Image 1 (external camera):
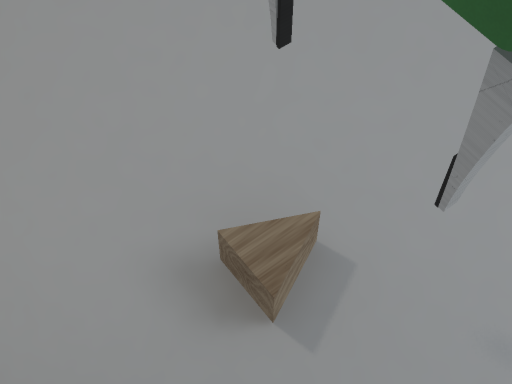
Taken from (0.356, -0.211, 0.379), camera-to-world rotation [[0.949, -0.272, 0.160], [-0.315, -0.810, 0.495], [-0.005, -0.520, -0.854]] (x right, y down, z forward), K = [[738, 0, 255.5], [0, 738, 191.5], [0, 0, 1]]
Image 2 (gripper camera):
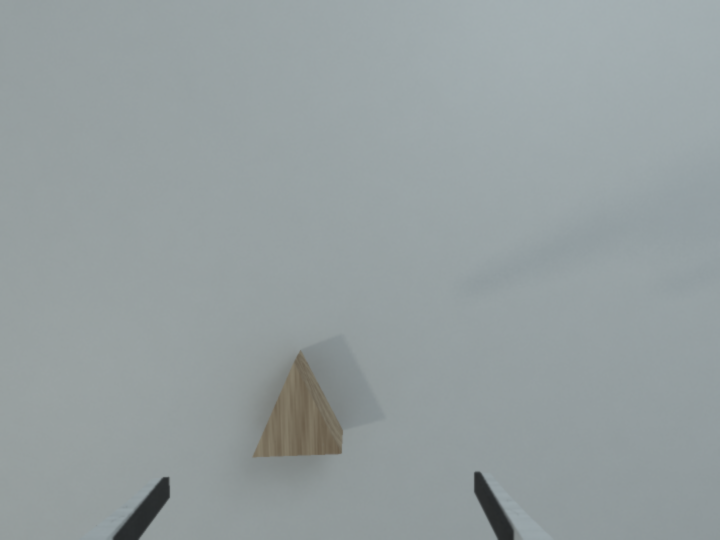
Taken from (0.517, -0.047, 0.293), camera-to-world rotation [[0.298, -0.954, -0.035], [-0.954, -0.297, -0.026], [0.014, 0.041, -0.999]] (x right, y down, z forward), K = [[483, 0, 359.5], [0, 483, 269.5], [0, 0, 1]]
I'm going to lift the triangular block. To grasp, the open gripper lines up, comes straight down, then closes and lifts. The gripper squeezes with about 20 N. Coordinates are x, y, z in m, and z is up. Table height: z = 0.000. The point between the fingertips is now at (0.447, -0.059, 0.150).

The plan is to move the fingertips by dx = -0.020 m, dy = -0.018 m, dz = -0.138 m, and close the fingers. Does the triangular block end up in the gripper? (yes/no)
no
